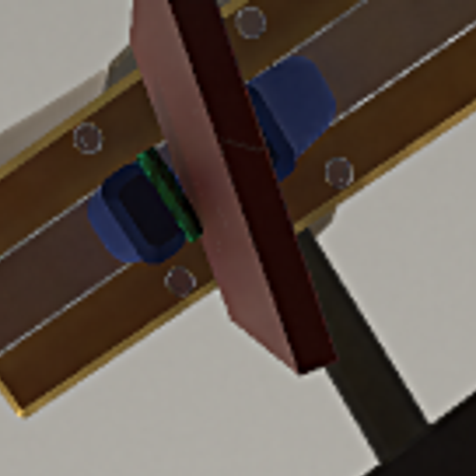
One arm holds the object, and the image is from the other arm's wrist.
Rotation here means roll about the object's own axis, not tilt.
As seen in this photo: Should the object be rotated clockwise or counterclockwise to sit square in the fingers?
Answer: Counterclockwise
